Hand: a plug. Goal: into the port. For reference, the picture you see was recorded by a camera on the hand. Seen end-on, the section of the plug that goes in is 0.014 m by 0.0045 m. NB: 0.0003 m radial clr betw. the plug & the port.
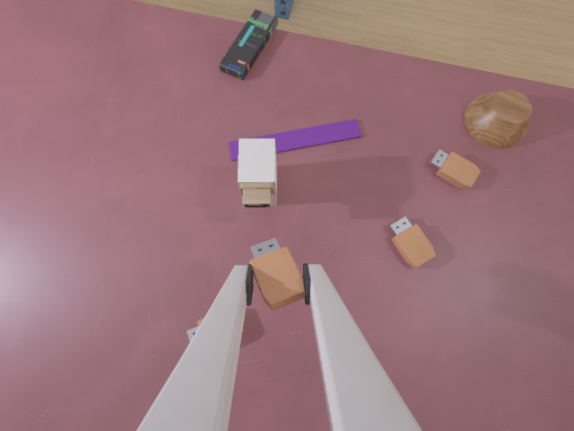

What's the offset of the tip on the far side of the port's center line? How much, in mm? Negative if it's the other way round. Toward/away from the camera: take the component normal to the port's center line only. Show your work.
Tip at [263, 244], port at [256, 205]
Gap along the axis ≈ 30.4 mm
Pushed straight in, it lands at [263, 190]
Its miss has a component of 15.5 px toward the camera
Scale that way ≈ 0.55 px/mm
Offset = 15.5 / 0.55 = 28.2 mm
Answer: -28.2

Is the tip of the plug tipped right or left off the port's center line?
Left

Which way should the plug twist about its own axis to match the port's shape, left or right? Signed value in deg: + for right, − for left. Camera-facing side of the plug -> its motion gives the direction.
-1

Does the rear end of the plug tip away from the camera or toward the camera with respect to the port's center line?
Toward

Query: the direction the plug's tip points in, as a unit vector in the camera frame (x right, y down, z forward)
[-0.38, -0.69, 0.62]

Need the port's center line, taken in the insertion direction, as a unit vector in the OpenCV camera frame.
[-0.01, -0.96, 0.28]

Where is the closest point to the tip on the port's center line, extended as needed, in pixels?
[256, 252]

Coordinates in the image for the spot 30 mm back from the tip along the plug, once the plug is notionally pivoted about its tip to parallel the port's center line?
[262, 302]

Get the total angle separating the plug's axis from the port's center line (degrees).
33°
